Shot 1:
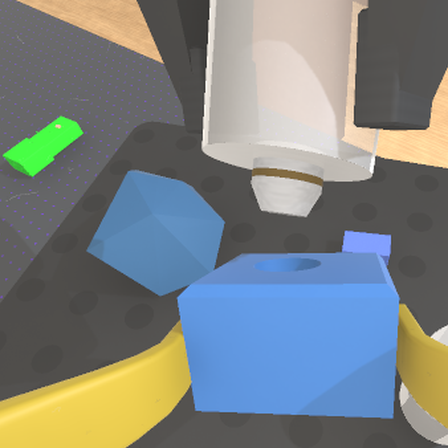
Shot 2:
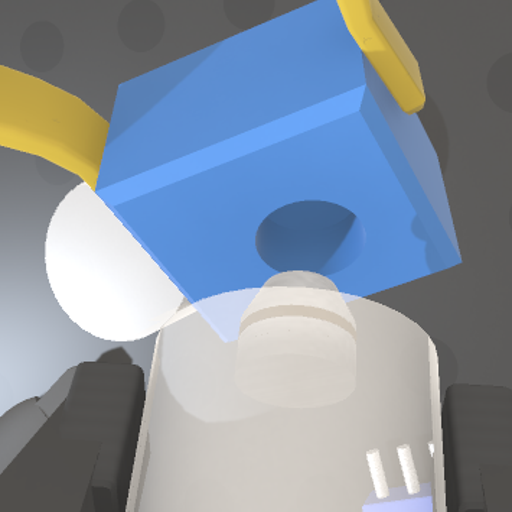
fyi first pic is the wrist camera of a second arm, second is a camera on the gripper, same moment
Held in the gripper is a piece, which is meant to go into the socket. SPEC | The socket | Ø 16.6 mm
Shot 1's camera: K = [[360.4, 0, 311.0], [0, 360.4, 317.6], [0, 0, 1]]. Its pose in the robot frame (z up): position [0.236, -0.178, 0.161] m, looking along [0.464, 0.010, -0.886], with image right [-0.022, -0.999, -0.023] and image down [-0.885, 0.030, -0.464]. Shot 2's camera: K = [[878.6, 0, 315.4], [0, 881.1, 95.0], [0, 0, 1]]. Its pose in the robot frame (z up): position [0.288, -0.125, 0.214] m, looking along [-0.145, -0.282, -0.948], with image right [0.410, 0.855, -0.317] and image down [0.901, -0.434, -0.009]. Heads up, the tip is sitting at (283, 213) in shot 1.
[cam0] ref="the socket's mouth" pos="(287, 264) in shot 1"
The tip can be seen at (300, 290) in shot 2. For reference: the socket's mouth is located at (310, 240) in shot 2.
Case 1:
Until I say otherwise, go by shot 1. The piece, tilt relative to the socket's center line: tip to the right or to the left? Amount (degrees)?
Left, 10 degrees
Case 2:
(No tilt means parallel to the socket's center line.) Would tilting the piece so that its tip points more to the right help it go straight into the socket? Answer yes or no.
yes
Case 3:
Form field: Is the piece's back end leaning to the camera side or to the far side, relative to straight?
The back end leans 5° to the far side.
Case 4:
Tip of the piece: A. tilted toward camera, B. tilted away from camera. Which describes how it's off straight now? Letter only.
A
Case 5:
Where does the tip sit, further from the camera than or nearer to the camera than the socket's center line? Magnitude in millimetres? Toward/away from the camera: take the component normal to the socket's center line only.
Nearer, 3.5 mm
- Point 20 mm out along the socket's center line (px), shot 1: (282, 175)
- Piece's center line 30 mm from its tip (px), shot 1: (300, 61)
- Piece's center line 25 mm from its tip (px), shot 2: (289, 479)
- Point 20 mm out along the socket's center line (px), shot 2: (316, 352)
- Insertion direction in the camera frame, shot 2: [-0.04, -0.60, 0.80]
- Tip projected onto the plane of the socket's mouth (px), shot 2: (298, 226)
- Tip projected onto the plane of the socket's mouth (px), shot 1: (286, 267)
